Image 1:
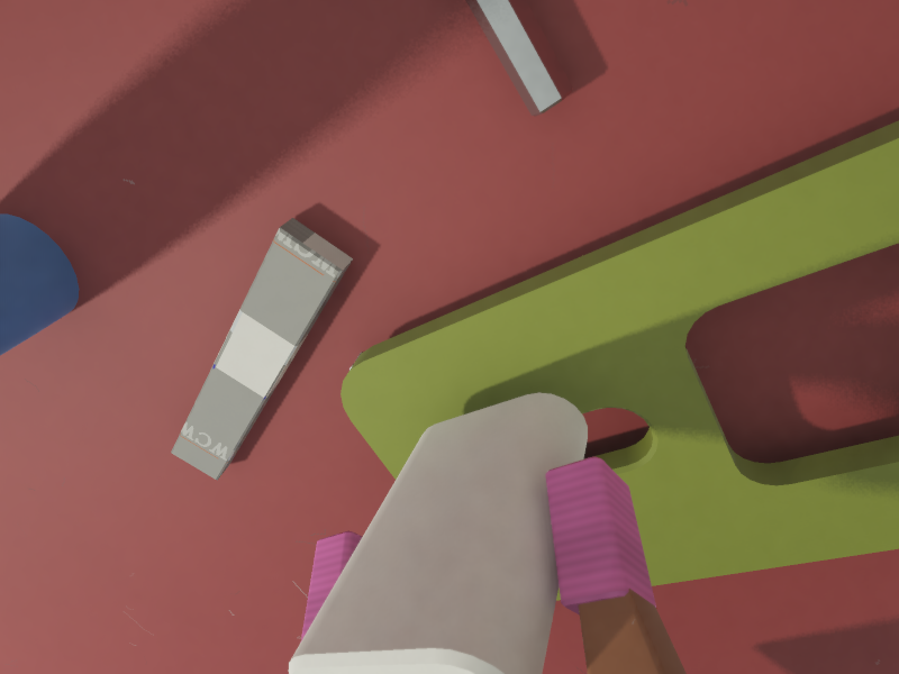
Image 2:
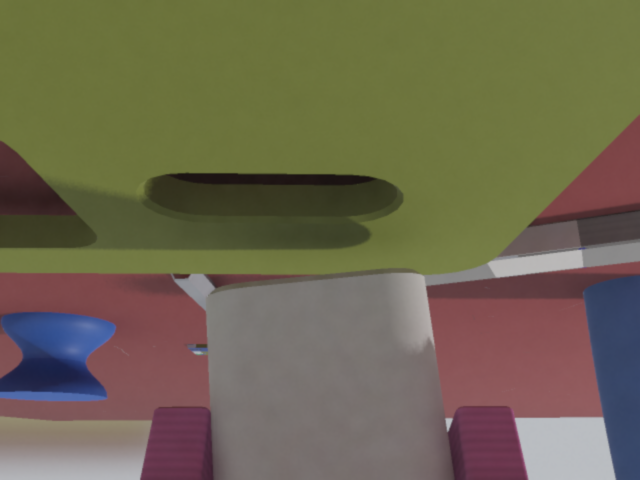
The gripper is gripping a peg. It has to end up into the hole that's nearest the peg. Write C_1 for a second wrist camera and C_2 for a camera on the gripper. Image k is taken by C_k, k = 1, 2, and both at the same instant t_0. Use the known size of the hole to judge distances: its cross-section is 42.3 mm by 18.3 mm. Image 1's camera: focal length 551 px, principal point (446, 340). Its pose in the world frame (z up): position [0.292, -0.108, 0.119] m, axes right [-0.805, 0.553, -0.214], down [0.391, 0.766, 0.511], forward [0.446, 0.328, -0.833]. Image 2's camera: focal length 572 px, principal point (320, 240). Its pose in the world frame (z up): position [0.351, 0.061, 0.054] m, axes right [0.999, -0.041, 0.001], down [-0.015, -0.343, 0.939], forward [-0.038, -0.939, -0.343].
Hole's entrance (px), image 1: (564, 454)
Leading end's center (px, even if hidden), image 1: (499, 436)
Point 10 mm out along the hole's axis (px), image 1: (563, 483)
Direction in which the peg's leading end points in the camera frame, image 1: [0.33, -0.48, 0.81]
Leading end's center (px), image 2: (314, 283)
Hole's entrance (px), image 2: (271, 200)
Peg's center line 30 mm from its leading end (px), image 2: (330, 450)
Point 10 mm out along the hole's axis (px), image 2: (269, 257)
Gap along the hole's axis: 9.5 mm
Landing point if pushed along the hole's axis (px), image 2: (314, 236)
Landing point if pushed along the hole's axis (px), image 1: (505, 410)
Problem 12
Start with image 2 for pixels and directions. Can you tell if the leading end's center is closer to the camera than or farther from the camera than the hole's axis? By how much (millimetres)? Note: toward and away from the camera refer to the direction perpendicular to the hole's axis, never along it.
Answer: Farther, 17.0 mm
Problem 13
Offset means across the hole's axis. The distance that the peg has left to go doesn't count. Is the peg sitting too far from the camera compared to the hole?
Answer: Yes
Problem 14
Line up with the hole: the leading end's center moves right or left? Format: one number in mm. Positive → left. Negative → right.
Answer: 7.9
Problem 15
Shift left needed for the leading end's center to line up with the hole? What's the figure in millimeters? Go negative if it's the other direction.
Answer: 7.9
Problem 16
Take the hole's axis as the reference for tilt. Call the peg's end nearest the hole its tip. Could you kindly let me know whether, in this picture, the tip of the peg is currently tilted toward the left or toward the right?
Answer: The tip is tilted toward the left.
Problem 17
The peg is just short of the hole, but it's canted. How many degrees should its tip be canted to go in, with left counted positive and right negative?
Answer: -6°
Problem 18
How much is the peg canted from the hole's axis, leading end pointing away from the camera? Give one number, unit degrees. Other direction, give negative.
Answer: -4
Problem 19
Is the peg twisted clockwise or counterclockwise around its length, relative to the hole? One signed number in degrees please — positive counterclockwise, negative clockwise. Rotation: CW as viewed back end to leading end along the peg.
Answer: 3
